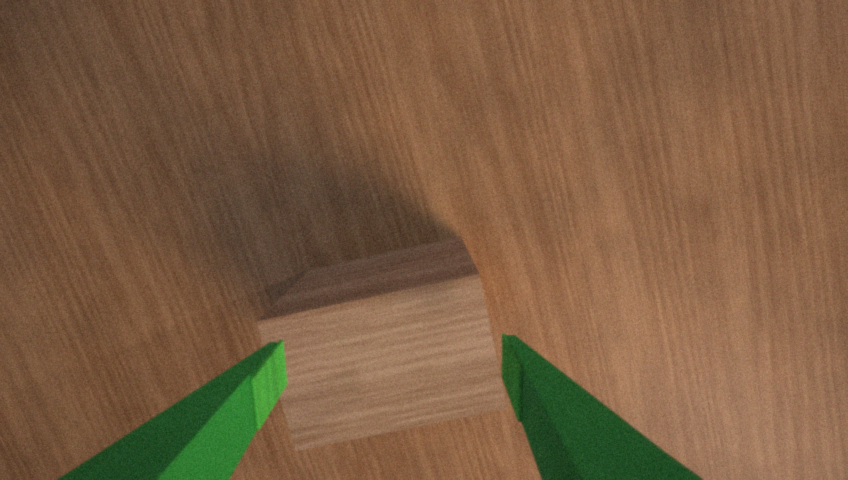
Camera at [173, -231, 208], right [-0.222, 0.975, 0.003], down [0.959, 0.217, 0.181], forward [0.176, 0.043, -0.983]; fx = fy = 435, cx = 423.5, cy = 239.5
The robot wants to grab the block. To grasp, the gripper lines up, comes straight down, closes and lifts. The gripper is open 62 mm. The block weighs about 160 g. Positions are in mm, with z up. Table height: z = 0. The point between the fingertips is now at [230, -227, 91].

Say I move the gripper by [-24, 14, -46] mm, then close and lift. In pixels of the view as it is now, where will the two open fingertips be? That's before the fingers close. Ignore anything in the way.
[369, 257] and [531, 252]

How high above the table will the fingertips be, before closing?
45 mm

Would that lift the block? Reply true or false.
false
